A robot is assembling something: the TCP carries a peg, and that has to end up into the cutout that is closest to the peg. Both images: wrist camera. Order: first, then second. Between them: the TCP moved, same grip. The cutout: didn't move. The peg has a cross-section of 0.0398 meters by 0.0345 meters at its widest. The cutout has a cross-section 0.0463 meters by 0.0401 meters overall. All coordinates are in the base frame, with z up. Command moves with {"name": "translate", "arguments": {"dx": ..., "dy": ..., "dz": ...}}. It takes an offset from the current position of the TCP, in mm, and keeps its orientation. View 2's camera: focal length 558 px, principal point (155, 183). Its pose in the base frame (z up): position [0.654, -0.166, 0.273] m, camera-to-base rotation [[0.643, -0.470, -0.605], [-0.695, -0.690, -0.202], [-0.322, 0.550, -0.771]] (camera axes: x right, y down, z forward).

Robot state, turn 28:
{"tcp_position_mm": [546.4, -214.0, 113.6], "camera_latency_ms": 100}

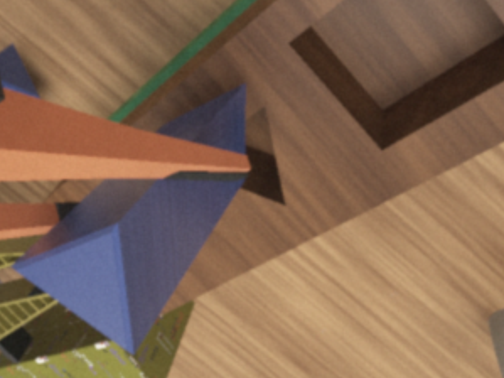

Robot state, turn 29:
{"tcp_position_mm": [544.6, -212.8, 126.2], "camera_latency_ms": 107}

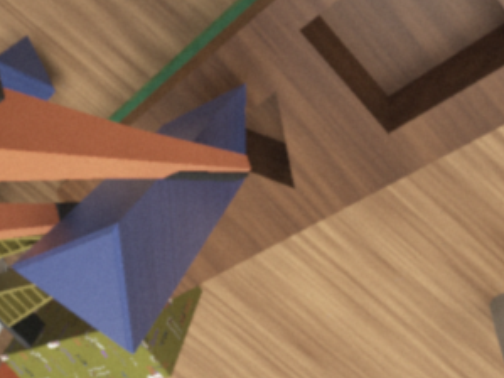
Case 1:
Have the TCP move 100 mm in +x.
{"name": "translate", "arguments": {"dx": 100.0, "dy": 0.0, "dz": 0.0}}
